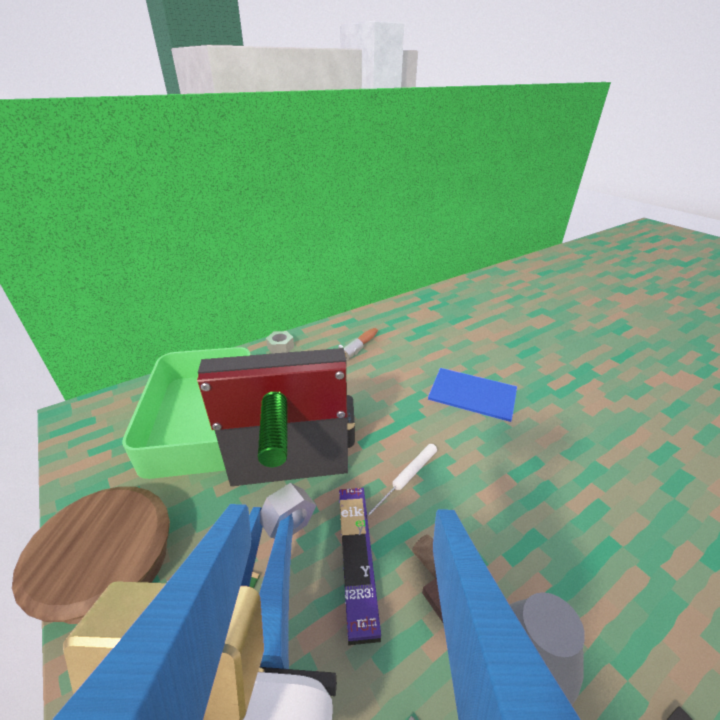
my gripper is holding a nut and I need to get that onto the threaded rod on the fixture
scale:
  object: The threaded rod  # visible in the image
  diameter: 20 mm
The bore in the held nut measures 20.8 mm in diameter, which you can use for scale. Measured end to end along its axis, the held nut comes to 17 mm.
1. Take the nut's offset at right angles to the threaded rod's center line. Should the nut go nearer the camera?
Yes

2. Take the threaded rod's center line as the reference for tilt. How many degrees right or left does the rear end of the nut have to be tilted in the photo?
31° left.

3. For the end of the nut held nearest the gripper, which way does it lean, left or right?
right

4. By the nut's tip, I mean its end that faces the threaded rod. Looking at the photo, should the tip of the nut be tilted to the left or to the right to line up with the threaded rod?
To the right.

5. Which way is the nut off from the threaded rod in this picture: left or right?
right

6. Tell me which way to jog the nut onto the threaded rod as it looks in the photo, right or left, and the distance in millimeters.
Left, 6 millimeters

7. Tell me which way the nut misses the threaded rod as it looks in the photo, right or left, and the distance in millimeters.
Right, 6 millimeters
